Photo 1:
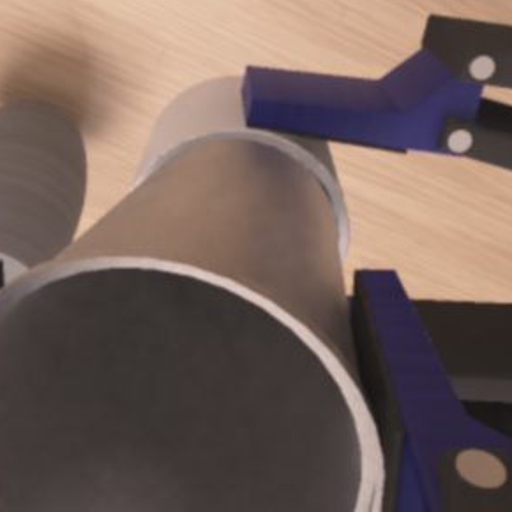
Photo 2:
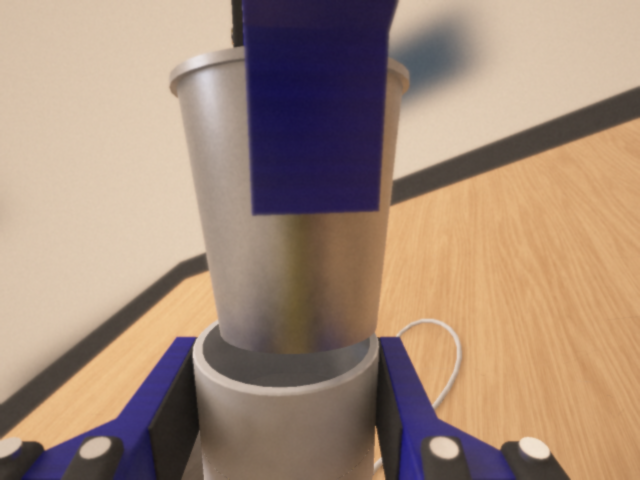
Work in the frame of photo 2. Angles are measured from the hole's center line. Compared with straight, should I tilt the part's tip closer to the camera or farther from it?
Farther from the camera.
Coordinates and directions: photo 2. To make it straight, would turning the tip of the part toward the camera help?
No
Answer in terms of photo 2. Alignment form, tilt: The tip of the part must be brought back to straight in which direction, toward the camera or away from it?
The tip must be brought back 9° away from the camera.
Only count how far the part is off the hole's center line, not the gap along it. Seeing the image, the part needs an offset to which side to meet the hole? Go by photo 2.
The left
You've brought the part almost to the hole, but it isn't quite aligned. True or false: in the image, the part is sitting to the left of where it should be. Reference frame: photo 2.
False
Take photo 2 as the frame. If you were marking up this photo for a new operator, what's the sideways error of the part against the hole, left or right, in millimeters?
Right, 3.1 mm
